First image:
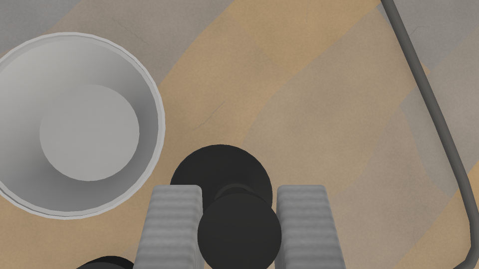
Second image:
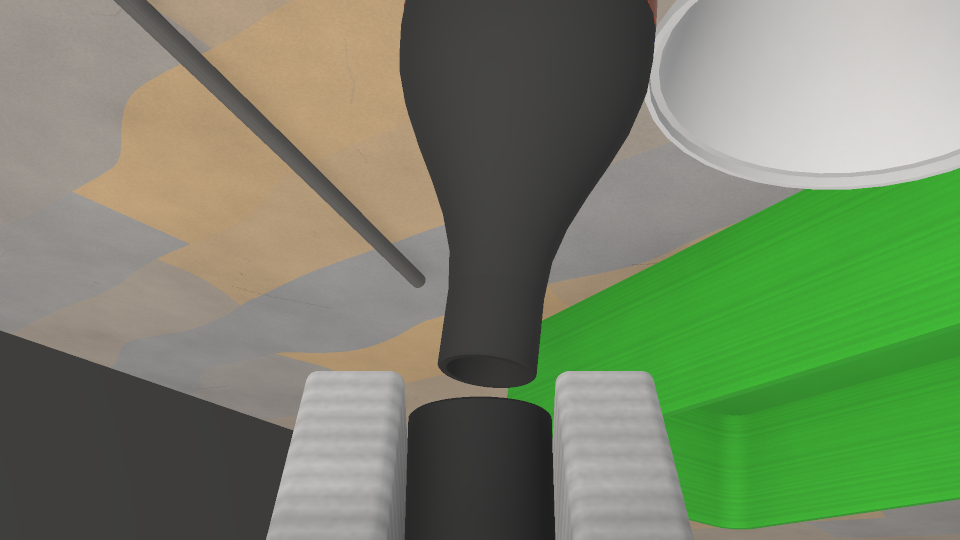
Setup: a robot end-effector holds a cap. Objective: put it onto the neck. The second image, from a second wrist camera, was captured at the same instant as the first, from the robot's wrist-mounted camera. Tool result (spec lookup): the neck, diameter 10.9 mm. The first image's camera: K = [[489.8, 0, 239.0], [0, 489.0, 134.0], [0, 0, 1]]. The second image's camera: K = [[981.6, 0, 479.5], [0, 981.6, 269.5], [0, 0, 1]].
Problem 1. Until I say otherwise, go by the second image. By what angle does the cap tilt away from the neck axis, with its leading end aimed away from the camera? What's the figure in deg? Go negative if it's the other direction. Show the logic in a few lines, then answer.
Leading end at [480, 417]
10 mm back along its center line: [480, 514]
If it were straight, that would be at [468, 513]
The difference has a component of 0.1 px away from the camera
At about 2.01 px/mm, that's 0.1 / 2.01 = 0.0 mm
Its tail end leans asin(0.0 / 10) = 0° that way
=> 0

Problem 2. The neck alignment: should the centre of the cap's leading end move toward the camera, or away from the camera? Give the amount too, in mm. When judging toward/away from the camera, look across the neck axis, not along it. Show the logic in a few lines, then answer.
Leading end at [480, 417], neck at [486, 371]
Gap along the axis ≈ 6.1 mm
Pushed straight on, it lands at [486, 361]
Its miss has a component of 10.3 px toward the camera
Scale that way ≈ 3.12 px/mm
Offset = 10.3 / 3.12 = 3.3 mm
=> 3.3 mm away

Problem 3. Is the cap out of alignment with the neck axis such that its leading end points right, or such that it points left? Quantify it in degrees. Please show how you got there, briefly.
Leading end at [480, 417]
10 mm back along its center line: [480, 514]
If it were straight, that would be at [468, 513]
The difference has a component of 11.9 px right
At about 10.07 px/mm, that's 11.9 / 10.07 = 1.2 mm
Its tail end leans asin(1.2 / 10) = 7° that way, so its leading end points left
=> 7° left
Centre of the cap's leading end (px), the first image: [239, 224]
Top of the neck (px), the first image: [236, 206]
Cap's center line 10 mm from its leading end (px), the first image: [239, 230]
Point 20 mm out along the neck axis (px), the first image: [248, 215]
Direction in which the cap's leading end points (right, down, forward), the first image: [0.00, 0.08, 1.00]
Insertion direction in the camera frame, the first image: [-0.12, 0.07, 0.99]
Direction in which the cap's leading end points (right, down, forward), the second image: [0.00, -0.91, 0.42]
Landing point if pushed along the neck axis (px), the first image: [236, 221]
